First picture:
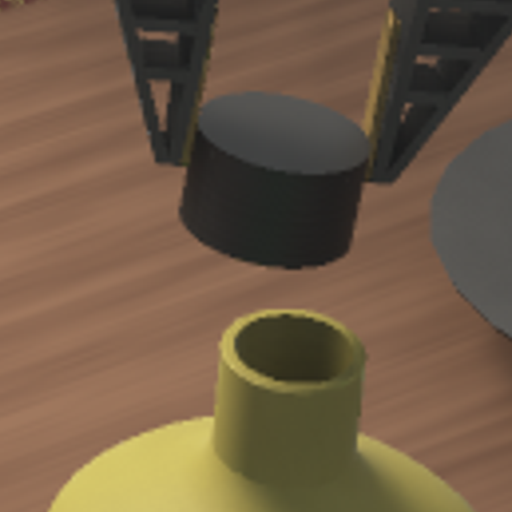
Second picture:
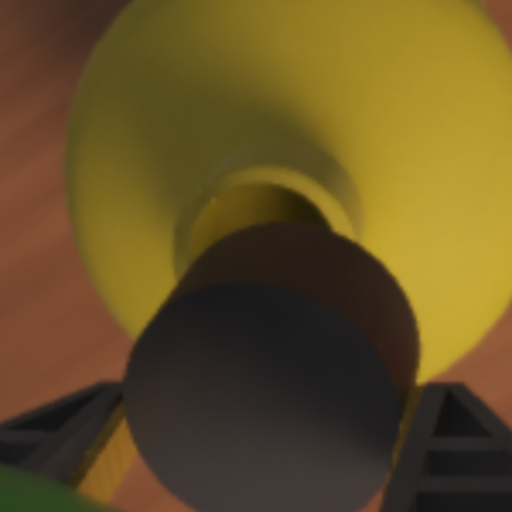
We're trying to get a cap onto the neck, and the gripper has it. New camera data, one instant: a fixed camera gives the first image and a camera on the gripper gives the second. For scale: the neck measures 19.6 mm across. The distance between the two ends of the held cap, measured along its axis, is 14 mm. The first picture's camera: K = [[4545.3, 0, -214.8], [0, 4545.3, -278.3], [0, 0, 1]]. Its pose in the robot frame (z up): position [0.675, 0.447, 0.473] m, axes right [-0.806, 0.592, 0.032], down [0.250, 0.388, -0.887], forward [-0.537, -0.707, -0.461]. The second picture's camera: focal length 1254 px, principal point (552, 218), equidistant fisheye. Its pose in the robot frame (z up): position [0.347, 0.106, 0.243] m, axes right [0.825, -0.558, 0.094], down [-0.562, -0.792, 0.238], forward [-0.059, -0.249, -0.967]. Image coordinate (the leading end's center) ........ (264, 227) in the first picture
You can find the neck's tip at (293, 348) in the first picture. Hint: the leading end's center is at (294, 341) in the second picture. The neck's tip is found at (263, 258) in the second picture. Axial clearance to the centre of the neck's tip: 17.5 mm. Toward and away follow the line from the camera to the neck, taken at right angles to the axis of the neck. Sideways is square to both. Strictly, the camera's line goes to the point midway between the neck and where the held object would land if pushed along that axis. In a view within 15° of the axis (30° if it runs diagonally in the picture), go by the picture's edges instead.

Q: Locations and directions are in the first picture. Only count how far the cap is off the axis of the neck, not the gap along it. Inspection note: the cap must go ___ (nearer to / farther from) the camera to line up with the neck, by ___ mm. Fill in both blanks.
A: Nearer to, 2.1 mm

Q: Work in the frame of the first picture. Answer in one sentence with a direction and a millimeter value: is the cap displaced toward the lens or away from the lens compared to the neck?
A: It is displaced 2.1 mm away from the lens.

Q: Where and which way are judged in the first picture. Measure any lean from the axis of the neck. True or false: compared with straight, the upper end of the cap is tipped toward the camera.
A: False

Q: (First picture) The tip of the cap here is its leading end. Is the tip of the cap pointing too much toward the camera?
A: Yes
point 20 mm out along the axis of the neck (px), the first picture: (306, 224)
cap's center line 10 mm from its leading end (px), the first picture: (277, 160)
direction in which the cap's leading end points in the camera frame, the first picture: [-0.14, 0.92, 0.36]
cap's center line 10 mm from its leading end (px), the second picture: (270, 391)
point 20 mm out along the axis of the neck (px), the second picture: (234, 319)
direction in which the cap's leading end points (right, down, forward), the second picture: [0.01, -0.33, 0.94]
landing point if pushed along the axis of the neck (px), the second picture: (311, 285)
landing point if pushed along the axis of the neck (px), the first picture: (254, 335)
